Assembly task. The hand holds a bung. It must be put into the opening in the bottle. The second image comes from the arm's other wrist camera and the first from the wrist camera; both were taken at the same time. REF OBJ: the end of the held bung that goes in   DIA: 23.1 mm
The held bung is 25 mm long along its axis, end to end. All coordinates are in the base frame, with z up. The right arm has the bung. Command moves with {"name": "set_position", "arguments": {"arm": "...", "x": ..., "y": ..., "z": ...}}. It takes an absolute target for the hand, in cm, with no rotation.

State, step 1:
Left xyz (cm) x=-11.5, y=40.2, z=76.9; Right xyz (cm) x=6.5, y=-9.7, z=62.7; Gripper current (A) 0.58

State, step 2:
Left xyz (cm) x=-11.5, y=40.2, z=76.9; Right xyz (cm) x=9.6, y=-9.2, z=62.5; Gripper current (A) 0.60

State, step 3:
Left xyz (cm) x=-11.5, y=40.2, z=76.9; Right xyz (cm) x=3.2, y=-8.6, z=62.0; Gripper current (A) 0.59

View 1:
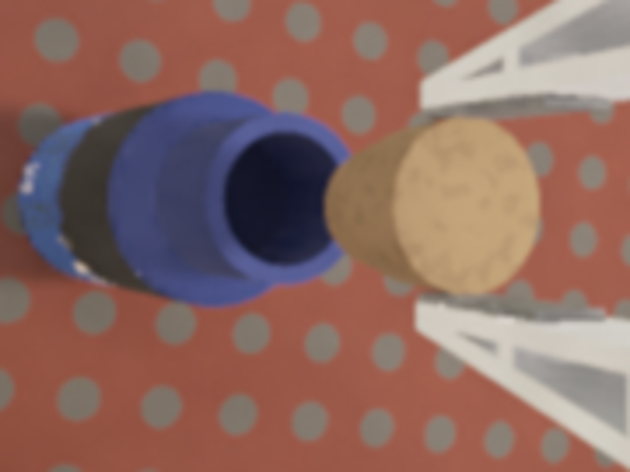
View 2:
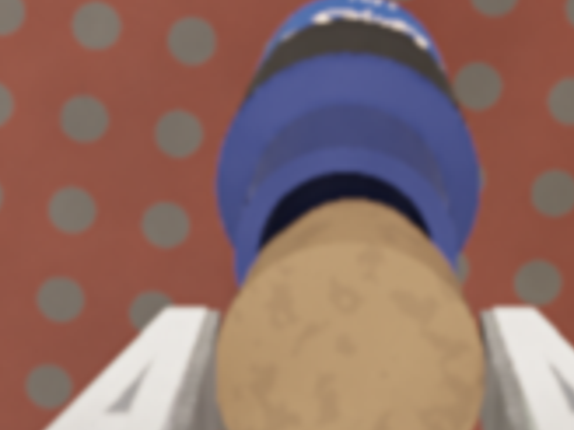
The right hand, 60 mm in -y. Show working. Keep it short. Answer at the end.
Now at x=3.2, y=-8.6, z=62.0
Move by x=0.0, y=-6.0, z=0.0
x: 3.2 + 0.0 = 3.2
y: -8.6 - 6.0 = -14.6
z: 62.0 + 0.0 = 62.0
Answer: {"name": "set_position", "arguments": {"arm": "right", "x": 3.2, "y": -14.6, "z": 62.0}}

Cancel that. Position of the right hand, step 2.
x=9.6, y=-9.2, z=62.5

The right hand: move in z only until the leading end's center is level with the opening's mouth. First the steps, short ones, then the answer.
Now at x=3.2, y=-8.6, z=62.0
Move by x=0.0, y=0.0, z=-2.2
x: 3.2 + 0.0 = 3.2
y: -8.6 + 0.0 = -8.6
z: 62.0 - 2.2 = 59.8
Answer: {"name": "set_position", "arguments": {"arm": "right", "x": 3.2, "y": -8.6, "z": 59.8}}
